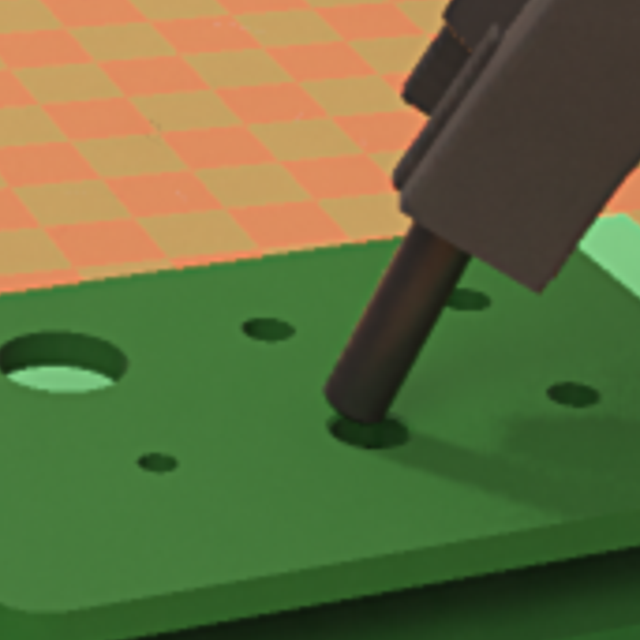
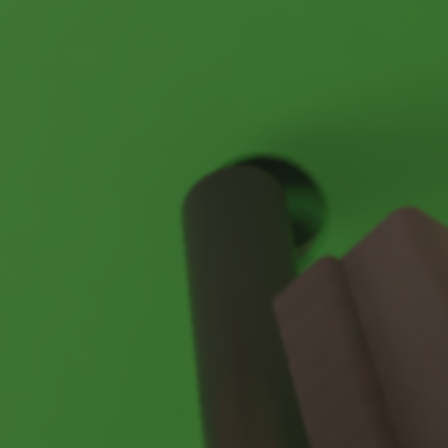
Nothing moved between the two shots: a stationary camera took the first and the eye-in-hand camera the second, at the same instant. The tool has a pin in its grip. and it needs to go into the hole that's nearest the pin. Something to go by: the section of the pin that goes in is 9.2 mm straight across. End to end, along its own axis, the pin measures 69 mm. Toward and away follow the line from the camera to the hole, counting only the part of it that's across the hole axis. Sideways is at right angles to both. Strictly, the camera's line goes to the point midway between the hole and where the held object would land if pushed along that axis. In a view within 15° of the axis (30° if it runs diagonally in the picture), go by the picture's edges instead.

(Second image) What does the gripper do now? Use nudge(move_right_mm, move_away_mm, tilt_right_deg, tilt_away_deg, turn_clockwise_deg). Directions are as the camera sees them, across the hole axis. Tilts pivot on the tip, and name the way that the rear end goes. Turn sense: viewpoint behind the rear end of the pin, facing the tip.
nudge(2.8, 0.8, -21, -5, 0)
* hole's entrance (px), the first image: (370, 428)
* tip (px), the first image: (350, 408)
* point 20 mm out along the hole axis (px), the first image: (382, 293)
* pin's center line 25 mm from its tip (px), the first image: (433, 255)
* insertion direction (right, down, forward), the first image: [-0.08, 0.88, 0.47]
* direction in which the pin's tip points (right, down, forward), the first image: [-0.43, 0.79, 0.43]
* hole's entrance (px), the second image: (261, 217)
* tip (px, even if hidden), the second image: (232, 204)
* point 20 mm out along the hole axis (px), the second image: (212, 299)
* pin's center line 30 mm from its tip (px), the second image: (261, 417)
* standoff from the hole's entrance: 3 mm
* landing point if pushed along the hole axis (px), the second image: (238, 195)
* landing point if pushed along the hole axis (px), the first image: (349, 425)
